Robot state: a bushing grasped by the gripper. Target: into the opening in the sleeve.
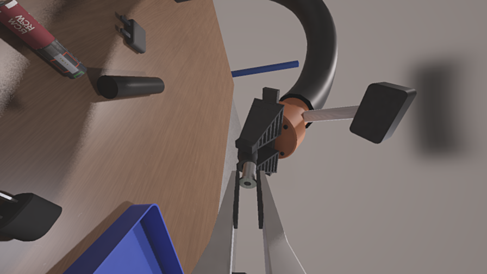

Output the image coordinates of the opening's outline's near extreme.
[247, 162]
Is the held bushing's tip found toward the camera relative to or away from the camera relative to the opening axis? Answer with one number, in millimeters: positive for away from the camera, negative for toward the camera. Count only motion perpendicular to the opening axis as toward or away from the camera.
-7.2
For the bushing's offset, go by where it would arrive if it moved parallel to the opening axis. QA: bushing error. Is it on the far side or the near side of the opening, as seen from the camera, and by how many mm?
Near side, 7.2 mm
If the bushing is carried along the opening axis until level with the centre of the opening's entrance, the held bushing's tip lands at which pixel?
[249, 160]
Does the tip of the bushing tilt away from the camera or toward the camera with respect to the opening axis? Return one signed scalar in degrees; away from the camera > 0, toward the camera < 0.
-9.4
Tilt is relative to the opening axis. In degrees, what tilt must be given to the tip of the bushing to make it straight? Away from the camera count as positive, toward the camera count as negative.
+9.4°
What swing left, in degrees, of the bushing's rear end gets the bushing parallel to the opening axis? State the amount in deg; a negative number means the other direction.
-6.5
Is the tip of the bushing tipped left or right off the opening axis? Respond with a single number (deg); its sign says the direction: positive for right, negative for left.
6.5
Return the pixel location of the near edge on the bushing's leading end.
[249, 161]
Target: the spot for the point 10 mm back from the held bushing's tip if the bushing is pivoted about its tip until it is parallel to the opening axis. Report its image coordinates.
[249, 174]
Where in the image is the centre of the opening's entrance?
[247, 166]
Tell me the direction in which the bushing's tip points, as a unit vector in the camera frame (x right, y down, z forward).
[0.13, -0.67, 0.73]
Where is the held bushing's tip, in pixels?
[249, 165]
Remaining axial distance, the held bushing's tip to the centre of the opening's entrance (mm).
6.7 mm
